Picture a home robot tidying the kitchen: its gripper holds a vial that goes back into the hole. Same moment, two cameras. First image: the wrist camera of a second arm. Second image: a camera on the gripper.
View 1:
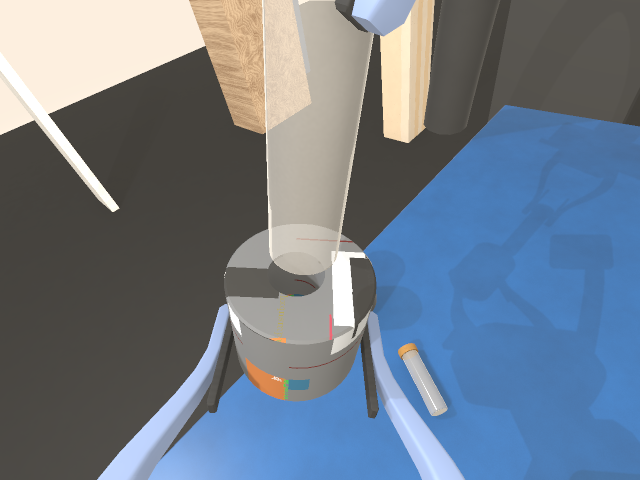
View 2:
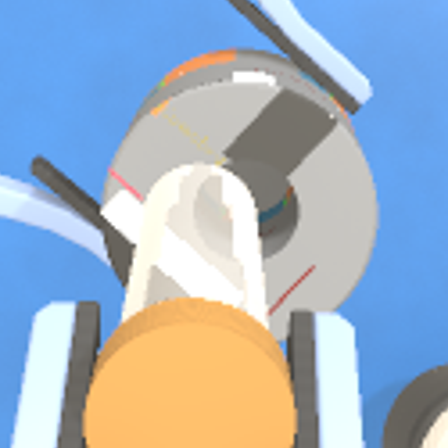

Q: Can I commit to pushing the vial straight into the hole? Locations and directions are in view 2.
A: Not yet. Move the vial 7 mm to the right and 4 mm toward the bottom of the picture. Then push it straight in.
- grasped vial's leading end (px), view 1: (303, 252)
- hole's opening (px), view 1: (296, 272)
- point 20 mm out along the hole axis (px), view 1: (298, 220)
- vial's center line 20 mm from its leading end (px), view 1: (308, 180)
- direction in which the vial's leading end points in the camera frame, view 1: [-0.08, 0.73, 0.68]
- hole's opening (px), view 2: (246, 211)
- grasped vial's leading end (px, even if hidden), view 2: (199, 216)
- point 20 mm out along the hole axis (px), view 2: (246, 249)
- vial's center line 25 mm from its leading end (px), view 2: (196, 277)
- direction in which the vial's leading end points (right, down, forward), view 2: [-0.03, -0.19, 0.98]
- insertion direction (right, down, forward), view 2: [0.00, -0.17, 0.99]
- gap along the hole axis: 17 mm
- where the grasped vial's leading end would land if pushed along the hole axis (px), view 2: (204, 187)
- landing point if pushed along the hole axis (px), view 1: (300, 294)
